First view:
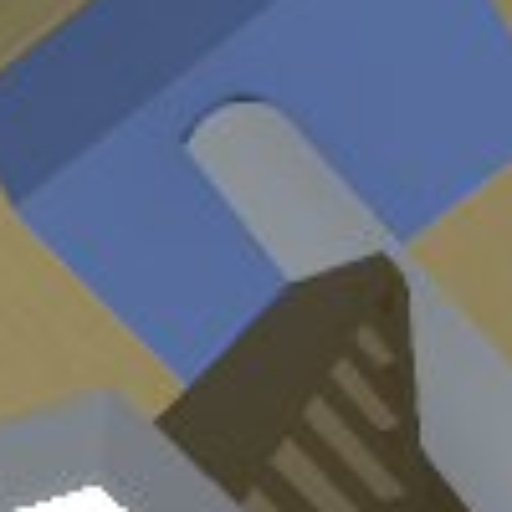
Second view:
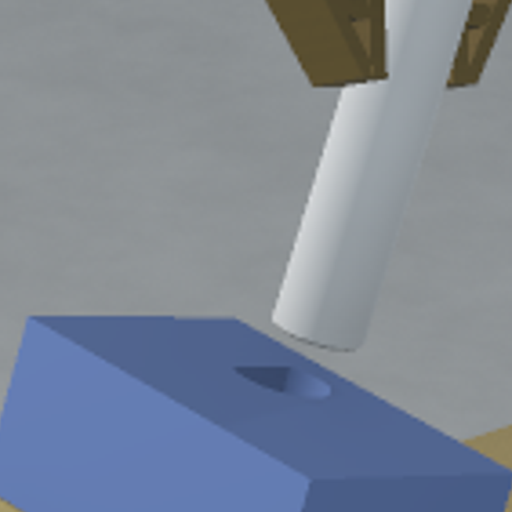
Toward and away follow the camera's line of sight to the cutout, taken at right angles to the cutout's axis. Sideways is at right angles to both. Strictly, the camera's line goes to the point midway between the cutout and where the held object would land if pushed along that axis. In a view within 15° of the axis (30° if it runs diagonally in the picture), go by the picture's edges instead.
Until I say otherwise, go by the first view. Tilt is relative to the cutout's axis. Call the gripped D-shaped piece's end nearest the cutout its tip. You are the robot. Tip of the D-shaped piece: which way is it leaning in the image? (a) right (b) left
b
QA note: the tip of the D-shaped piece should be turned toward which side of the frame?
Right
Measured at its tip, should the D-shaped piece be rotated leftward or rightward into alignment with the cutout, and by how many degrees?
Rightward, 2°
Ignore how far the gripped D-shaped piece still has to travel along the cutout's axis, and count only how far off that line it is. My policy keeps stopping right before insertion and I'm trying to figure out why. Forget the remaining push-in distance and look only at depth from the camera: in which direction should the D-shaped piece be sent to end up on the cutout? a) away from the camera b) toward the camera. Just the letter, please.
a
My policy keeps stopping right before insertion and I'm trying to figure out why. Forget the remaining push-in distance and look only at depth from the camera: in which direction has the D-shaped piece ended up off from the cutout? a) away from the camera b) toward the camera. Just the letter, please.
b
